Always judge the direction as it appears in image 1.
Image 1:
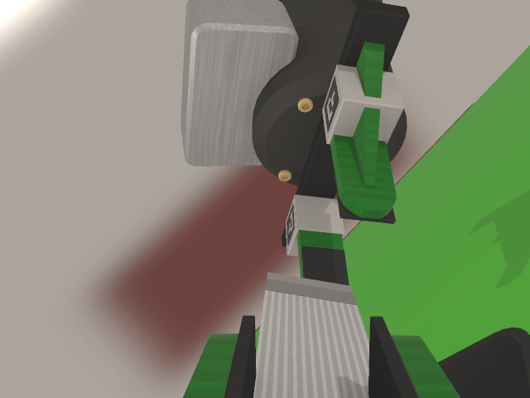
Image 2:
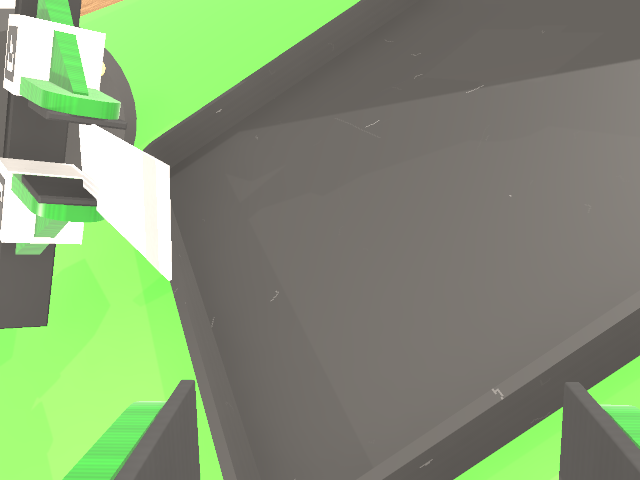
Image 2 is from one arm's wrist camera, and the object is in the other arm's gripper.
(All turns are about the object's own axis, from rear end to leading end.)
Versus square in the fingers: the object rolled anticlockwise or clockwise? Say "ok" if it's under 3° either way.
Clockwise
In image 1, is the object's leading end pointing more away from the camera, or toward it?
Away
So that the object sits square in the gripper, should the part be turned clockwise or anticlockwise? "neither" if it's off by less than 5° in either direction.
Anticlockwise
